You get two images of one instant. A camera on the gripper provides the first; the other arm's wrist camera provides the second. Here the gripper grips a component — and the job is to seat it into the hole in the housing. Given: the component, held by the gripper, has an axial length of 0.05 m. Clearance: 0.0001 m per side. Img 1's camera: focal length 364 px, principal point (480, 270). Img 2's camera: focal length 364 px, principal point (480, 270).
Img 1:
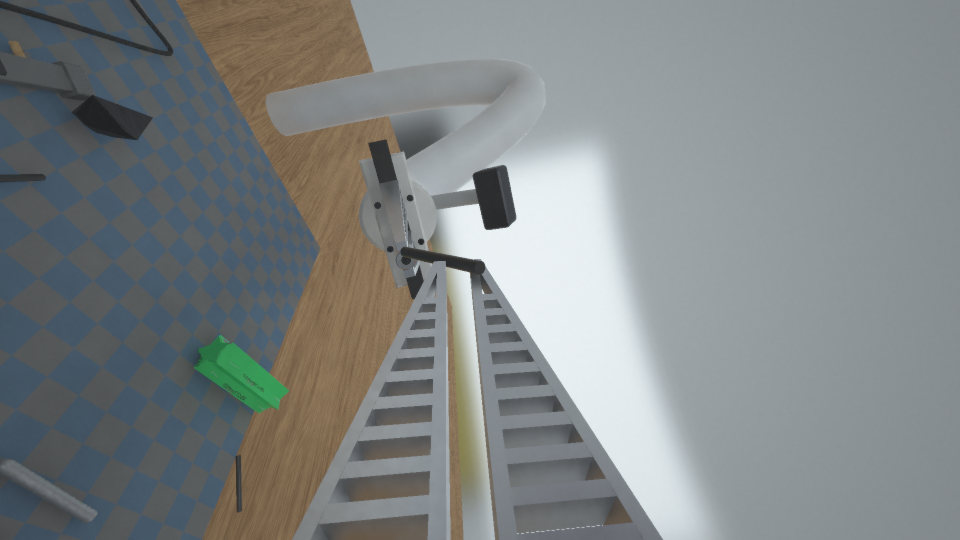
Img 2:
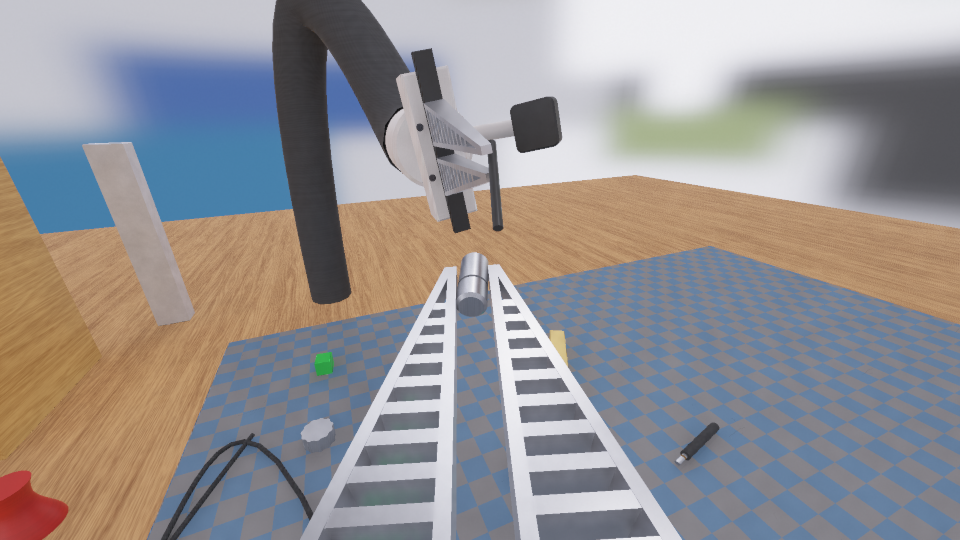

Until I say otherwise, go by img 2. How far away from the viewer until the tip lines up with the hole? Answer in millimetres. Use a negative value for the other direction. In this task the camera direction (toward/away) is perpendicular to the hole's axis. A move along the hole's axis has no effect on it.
+2

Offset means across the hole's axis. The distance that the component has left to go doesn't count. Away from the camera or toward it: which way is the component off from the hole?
toward

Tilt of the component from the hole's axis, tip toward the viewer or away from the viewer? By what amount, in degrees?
26.8° away

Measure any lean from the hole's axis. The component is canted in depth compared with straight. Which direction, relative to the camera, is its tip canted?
Away from the camera

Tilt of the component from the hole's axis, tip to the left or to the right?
right

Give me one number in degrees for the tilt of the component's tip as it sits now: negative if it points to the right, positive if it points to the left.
-4.6°

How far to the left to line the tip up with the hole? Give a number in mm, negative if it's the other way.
+8

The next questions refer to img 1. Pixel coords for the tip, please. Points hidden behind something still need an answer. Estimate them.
(405, 251)

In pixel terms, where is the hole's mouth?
(406, 260)

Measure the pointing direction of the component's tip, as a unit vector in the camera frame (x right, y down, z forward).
[-0.64, -0.14, 0.76]

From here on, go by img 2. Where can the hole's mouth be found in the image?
(474, 263)

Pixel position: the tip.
(498, 228)

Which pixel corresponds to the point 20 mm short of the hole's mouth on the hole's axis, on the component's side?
(477, 236)

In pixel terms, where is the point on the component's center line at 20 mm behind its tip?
(495, 190)

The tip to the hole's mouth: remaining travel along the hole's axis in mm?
24 mm

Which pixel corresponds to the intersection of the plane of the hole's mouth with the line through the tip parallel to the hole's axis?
(498, 260)

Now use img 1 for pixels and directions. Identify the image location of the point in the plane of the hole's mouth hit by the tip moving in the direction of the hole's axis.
(404, 242)

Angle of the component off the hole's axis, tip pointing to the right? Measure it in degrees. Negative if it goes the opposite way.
-27.0

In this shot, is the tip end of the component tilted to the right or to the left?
It's tilted to the left.
